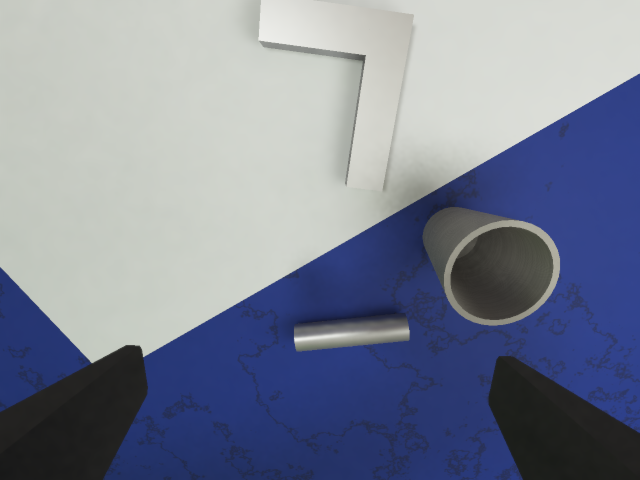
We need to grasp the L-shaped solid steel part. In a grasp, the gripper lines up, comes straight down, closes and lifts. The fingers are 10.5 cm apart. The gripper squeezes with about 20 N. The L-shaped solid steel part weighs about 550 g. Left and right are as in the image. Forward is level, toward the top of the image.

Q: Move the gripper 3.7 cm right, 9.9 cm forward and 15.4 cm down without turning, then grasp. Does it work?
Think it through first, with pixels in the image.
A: Open fingertips: (298, 82) and (461, 86)
Their height above the table: 0.6 cm
Way in: clear.
The fingers overlap it by 1.1 cm from their tips.
Width at the pads: 2.5 cm
Once gripped, the pads press on it head-on.
Weight: about 550 g
Center of mass: (353, 78), 1.7 cm horizontally from the middle of where it's gripped
The pads can hold that.
Answer: Yes

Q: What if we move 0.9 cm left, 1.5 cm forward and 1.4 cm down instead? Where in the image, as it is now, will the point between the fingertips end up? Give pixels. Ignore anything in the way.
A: (291, 306)

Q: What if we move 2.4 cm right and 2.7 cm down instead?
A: (382, 325)
